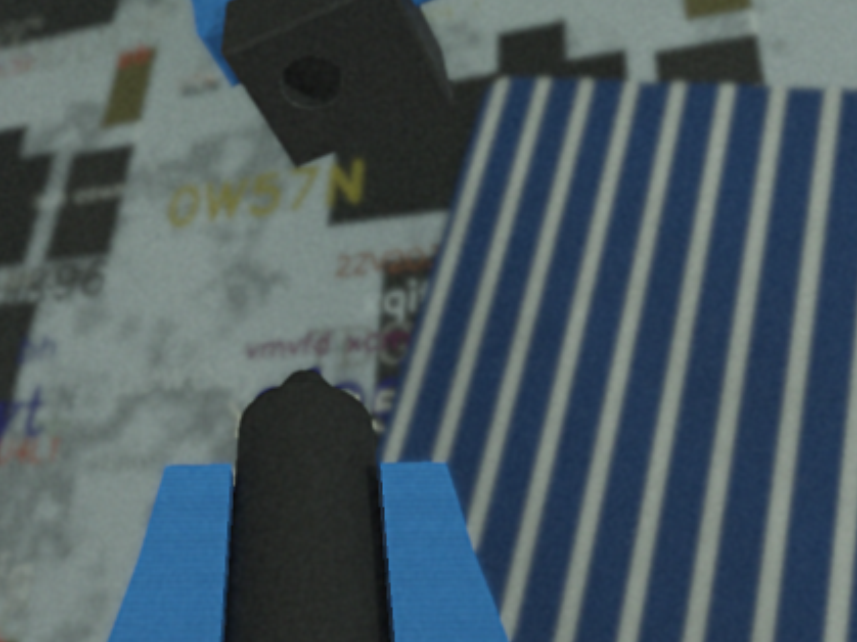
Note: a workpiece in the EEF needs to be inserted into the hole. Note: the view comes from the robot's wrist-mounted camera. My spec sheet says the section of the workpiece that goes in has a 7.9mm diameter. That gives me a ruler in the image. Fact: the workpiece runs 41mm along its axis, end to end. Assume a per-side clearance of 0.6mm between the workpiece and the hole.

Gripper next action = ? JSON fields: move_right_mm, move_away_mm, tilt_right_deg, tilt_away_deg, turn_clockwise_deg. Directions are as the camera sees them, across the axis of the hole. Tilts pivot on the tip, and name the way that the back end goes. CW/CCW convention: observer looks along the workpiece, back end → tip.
{"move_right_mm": 1.3, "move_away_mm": 2.0, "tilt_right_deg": 0, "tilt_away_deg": 3, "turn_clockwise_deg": 0}
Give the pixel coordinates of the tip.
(305, 383)
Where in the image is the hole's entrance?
(311, 82)
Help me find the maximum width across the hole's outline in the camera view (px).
62 px
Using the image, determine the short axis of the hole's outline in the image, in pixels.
52 px
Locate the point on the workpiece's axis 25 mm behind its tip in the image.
(307, 616)
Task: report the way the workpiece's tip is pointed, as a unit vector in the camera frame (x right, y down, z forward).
[0.00, -0.52, 0.85]
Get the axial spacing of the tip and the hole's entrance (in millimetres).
58 mm
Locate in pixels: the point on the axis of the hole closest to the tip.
(318, 396)
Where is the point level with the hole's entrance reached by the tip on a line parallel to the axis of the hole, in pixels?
(302, 71)
